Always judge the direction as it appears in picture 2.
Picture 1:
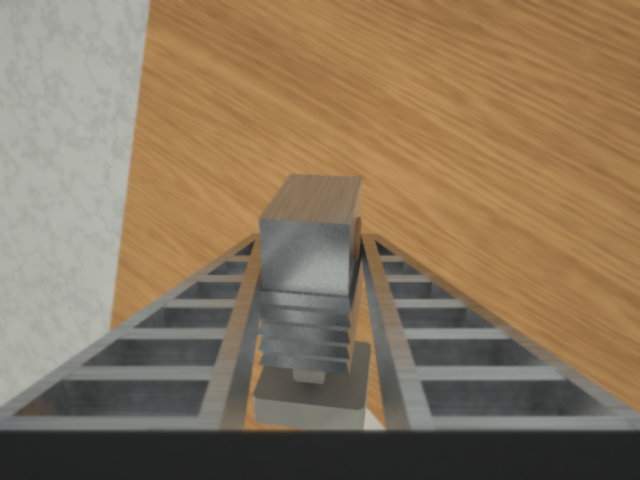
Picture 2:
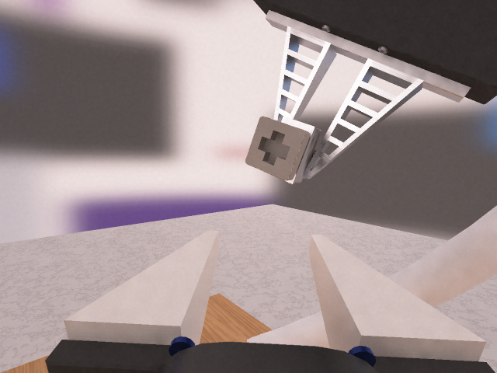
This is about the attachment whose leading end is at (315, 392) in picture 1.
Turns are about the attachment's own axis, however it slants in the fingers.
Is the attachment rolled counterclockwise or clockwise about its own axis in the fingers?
counterclockwise
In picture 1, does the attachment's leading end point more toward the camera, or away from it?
away
